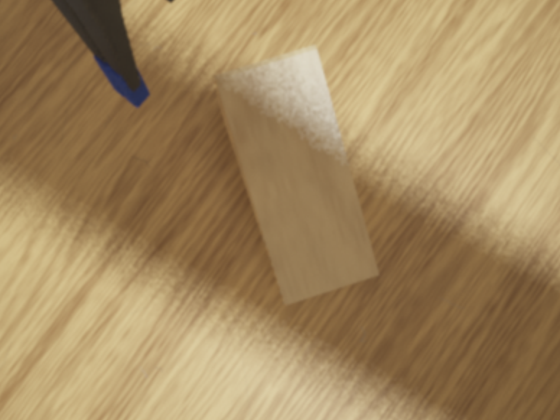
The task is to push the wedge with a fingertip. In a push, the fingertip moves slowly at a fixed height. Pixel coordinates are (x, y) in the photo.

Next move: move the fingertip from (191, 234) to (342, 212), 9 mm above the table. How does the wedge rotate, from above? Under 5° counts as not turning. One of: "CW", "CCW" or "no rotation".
CCW
